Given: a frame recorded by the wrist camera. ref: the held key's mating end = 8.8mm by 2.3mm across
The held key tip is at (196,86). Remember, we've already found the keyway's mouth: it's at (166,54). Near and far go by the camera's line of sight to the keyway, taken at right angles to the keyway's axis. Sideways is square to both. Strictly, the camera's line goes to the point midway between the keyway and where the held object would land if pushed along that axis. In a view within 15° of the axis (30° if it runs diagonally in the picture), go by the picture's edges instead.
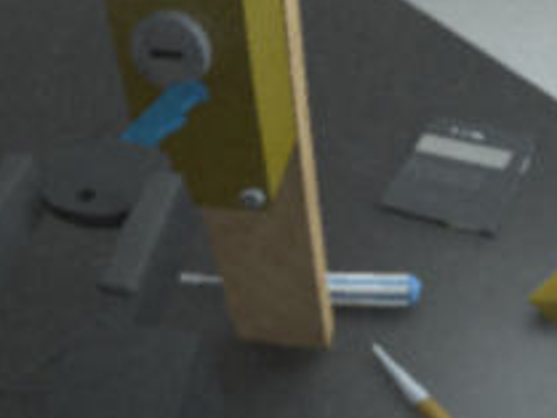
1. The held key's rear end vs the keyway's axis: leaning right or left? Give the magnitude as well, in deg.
left, 5°
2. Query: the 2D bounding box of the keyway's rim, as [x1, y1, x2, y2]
[149, 48, 184, 60]
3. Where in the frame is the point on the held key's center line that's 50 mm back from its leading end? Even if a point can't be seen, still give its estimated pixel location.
(80,210)
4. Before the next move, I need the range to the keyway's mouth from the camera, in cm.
15.6 cm
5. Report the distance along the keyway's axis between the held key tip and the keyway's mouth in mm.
6.2 mm
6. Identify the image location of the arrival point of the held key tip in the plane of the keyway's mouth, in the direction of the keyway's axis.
(205,73)
